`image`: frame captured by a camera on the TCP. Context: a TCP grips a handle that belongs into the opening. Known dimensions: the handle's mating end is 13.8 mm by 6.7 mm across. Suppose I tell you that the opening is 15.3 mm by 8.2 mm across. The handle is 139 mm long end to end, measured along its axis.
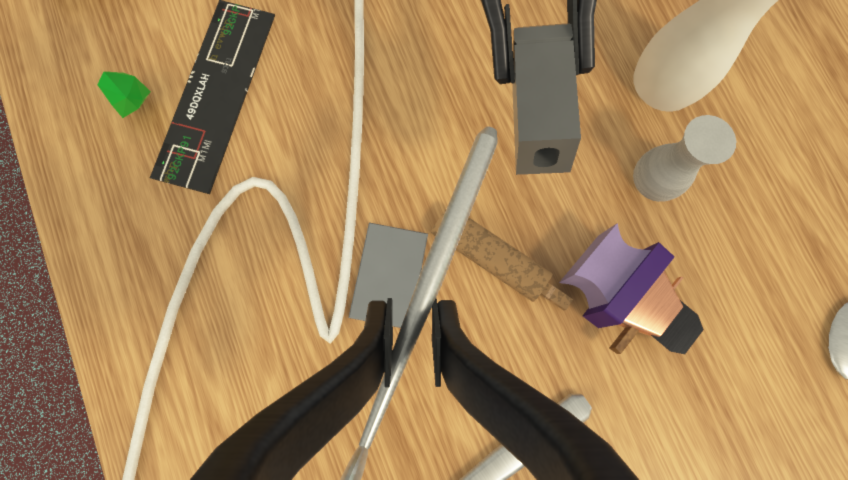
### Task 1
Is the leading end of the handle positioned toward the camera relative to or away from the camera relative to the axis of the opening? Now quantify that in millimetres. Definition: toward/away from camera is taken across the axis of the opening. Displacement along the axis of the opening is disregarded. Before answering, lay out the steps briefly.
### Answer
Leading end at (489, 133), opening at (546, 157)
Gap along the axis ≈ 1.0 mm
Pushed straight in, it lands at (489, 130)
Its miss has a component of 31.6 px toward the camera
Scale that way ≈ 1.39 px/mm
Offset = 31.6 / 1.39 = 22.7 mm
Final answer: toward, 22.7 mm

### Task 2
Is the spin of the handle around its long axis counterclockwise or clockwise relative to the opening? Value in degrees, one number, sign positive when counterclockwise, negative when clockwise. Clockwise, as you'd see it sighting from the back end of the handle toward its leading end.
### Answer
-8

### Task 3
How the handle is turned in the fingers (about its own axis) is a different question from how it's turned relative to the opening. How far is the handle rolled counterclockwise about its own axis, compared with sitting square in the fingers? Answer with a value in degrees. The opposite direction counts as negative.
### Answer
1
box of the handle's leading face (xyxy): [483, 126, 497, 139]
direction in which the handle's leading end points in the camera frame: [0.37, -0.90, 0.22]
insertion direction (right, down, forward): [0.01, -0.96, 0.28]
